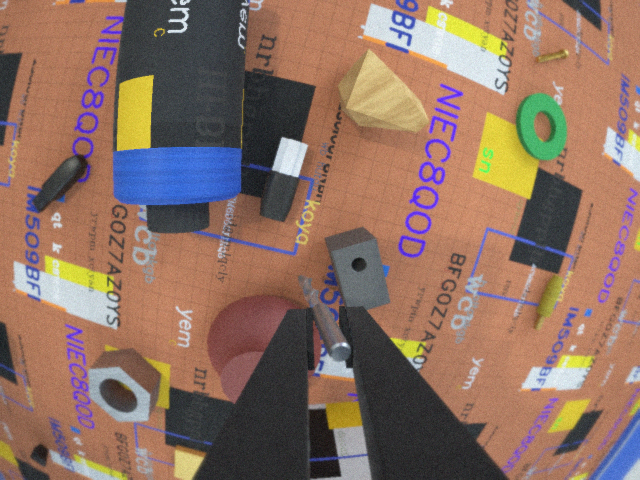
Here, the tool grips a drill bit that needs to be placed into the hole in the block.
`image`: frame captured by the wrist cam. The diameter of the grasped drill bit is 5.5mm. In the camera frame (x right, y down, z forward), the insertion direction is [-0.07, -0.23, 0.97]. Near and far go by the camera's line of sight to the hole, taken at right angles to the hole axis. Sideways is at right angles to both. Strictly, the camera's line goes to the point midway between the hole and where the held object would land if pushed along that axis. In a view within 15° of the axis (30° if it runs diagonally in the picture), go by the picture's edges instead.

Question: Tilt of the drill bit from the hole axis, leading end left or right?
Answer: Left
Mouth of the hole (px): (358, 265)
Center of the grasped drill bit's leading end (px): (304, 278)
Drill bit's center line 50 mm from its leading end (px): (332, 337)
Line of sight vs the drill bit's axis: 19.9 deg
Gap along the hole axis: 2.8 mm
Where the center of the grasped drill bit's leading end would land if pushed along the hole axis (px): (304, 276)
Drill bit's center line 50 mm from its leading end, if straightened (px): (313, 343)
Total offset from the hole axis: 22.9 mm
